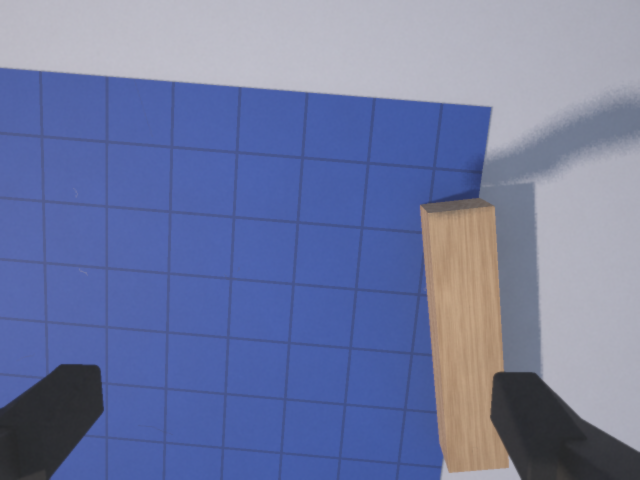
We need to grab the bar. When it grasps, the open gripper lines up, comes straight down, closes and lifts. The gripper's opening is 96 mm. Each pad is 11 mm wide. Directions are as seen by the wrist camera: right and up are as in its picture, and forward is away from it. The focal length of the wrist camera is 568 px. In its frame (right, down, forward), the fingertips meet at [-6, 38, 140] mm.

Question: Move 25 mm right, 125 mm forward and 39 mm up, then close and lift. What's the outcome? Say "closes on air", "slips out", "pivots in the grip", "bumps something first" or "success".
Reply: bumps something first
